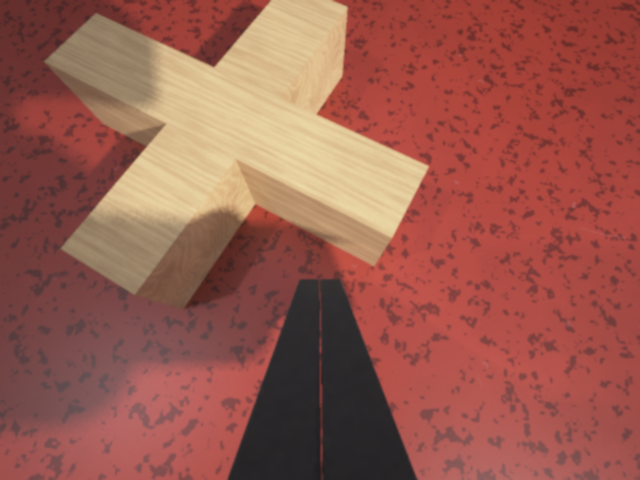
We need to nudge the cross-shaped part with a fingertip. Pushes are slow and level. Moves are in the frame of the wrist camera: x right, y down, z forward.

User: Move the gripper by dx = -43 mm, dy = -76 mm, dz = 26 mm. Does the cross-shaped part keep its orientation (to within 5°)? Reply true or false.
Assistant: true

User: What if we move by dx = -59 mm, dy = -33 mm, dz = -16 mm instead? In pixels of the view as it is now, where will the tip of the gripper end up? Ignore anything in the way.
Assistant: [117, 195]

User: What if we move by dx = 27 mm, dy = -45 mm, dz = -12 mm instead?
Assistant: [409, 158]
